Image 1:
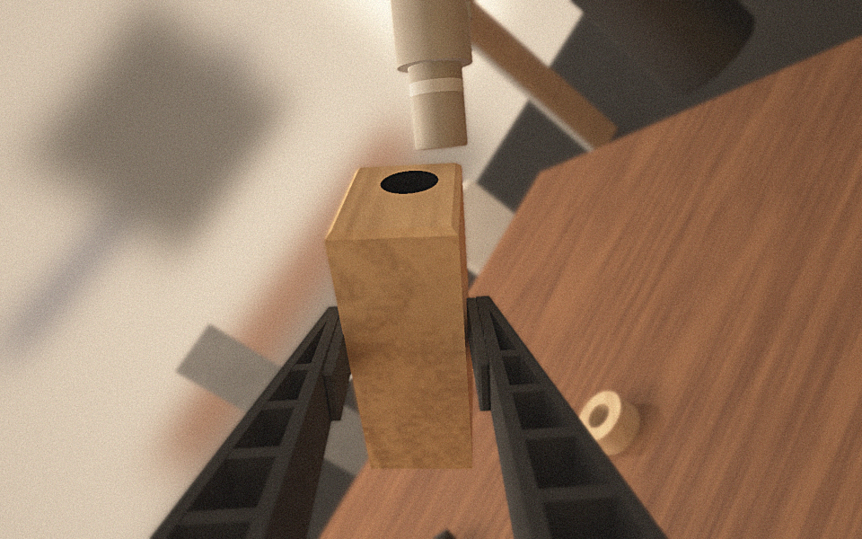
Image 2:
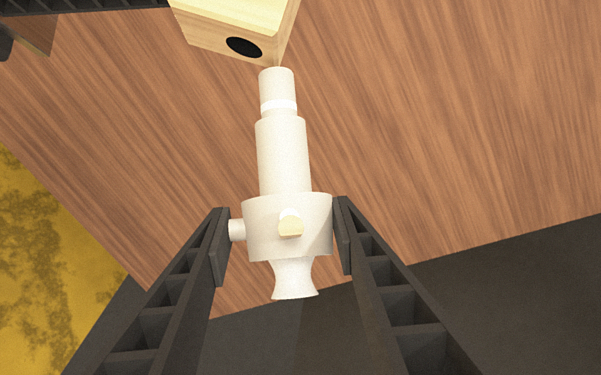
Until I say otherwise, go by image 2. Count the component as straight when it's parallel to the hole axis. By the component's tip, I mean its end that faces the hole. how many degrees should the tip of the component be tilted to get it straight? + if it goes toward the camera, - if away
+7°

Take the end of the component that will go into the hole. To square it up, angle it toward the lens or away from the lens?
Toward the lens

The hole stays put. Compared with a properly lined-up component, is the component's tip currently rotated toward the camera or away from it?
The tip is rotated 7° away from the camera.

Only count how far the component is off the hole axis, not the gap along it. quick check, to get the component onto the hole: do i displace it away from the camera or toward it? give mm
toward the camera, 3.6 mm

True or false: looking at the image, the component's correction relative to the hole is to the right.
False

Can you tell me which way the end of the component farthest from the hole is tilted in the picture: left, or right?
Right

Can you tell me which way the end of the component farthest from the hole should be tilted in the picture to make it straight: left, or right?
Left

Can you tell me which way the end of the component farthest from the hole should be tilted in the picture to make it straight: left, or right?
Left
